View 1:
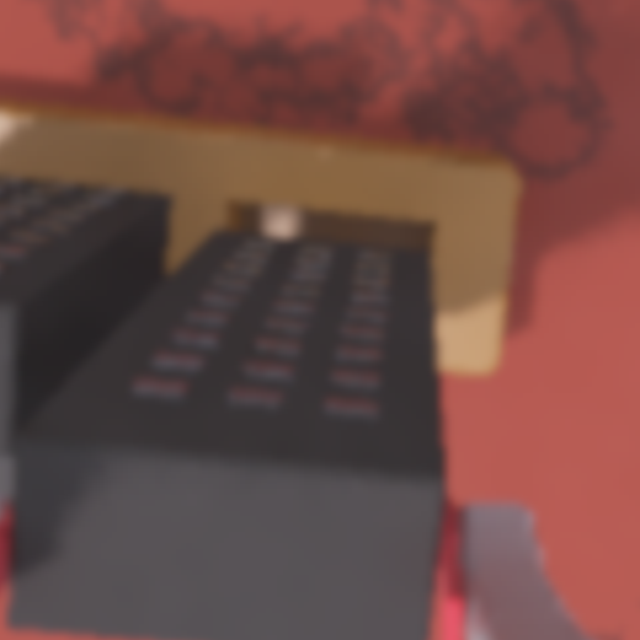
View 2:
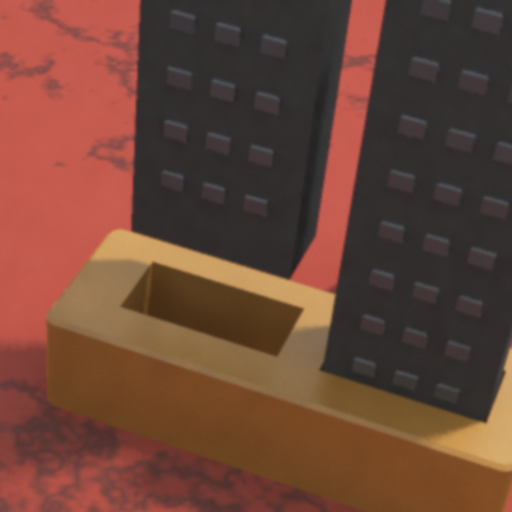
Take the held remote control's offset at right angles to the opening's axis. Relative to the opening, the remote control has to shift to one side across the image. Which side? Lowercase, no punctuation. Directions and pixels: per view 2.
left
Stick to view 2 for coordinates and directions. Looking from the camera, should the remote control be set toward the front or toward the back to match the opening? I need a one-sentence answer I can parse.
It should be set toward the front.
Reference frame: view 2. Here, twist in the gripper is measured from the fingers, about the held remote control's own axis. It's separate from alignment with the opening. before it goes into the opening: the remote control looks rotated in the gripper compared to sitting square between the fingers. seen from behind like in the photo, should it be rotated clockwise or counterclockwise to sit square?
counterclockwise
